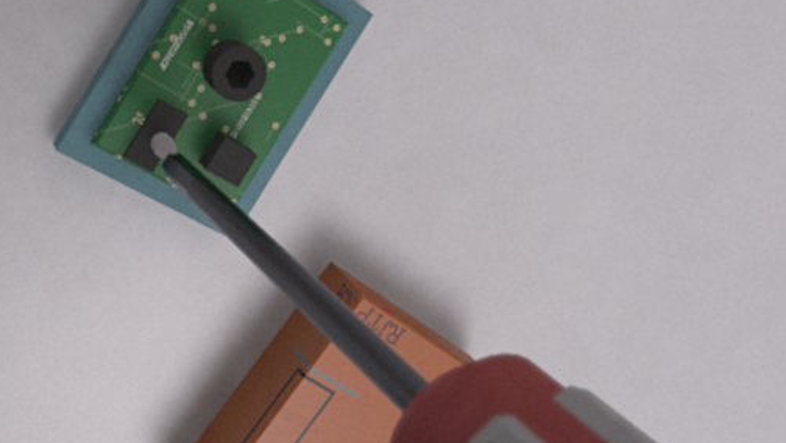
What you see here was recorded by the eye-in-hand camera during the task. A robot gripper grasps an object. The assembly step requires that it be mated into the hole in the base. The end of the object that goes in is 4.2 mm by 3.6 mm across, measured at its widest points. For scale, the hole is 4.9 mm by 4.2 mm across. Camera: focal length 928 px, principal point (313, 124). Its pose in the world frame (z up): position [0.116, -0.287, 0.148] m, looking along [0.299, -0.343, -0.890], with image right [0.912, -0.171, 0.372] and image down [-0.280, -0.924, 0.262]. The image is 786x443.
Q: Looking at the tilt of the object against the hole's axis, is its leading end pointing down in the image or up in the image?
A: Up

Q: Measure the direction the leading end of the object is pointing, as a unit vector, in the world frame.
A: [-0.14, 0.15, -0.98]

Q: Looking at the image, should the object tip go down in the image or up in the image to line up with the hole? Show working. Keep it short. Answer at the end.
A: Leading end at (172, 163), hole at (240, 74)
Gap along the axis ≈ 0.5 mm
Pushed straight in, it lands at (171, 162)
Its miss has a component of 80.8 px down in the image
Scale that way ≈ 6.17 px/mm
Offset = 80.8 / 6.17 = 13.1 mm
Final answer: Up

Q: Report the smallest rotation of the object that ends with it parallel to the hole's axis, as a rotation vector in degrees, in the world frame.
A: [-8, -8, 0]

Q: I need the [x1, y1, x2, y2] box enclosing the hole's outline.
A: [225, 61, 254, 87]

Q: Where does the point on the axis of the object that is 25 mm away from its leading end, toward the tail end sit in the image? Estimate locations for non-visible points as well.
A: (247, 235)

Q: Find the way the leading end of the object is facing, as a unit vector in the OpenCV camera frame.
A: [-0.52, -0.35, 0.78]

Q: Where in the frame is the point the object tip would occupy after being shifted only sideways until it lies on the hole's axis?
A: (240, 75)
